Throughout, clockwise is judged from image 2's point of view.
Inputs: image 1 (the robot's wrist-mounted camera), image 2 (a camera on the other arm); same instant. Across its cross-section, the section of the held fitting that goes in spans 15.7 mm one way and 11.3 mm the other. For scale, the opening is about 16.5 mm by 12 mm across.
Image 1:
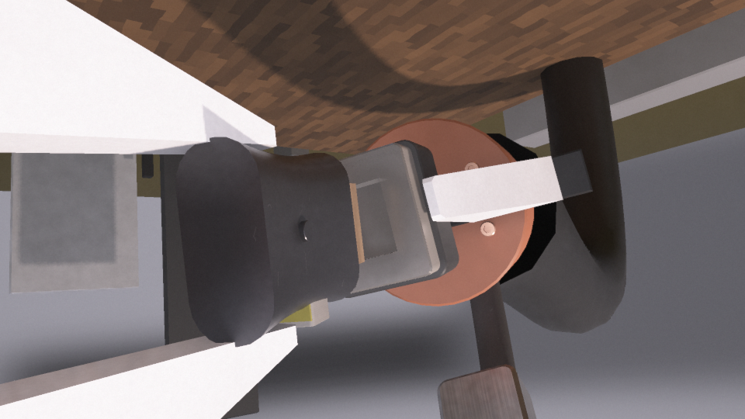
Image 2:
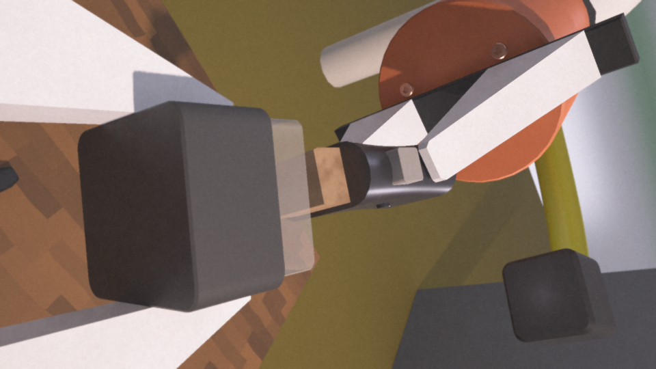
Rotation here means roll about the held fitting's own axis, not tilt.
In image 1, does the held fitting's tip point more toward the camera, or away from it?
away
